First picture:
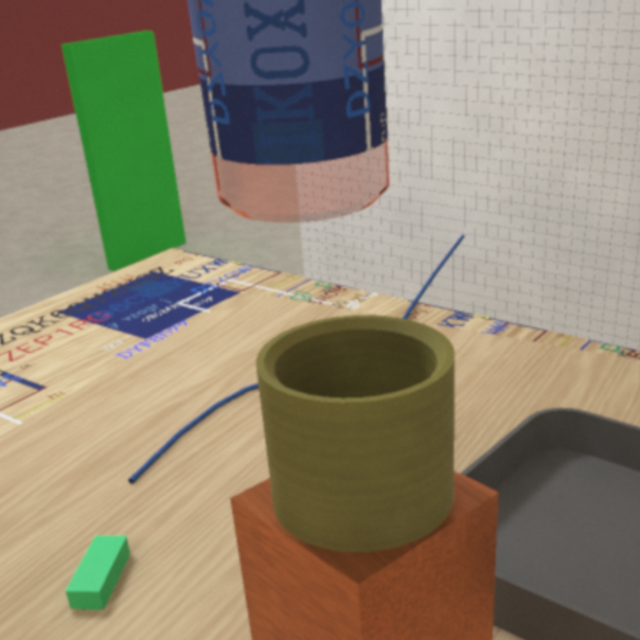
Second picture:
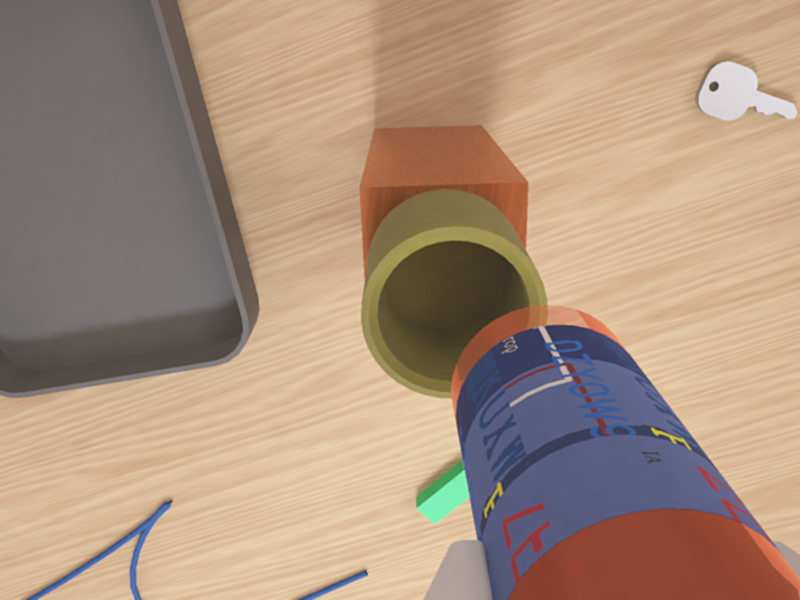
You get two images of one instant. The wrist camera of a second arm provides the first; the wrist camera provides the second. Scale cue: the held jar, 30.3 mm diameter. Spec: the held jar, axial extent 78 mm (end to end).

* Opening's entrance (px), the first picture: (355, 354)
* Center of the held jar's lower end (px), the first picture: (305, 198)
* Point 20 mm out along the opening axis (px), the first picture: (349, 262)
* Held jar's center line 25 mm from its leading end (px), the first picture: (290, 45)
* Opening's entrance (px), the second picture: (454, 316)
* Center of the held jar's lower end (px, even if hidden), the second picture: (538, 382)
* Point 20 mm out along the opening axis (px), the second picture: (461, 356)
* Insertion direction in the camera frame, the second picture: [0.00, -0.37, 0.93]
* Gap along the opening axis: 0.0356 m
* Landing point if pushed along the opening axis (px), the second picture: (508, 305)
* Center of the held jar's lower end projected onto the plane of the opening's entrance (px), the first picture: (319, 377)

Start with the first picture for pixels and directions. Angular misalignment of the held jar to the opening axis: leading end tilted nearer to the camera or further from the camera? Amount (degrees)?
Further, 1 degree

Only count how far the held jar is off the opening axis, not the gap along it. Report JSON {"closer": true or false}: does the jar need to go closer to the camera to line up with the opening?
{"closer": false}
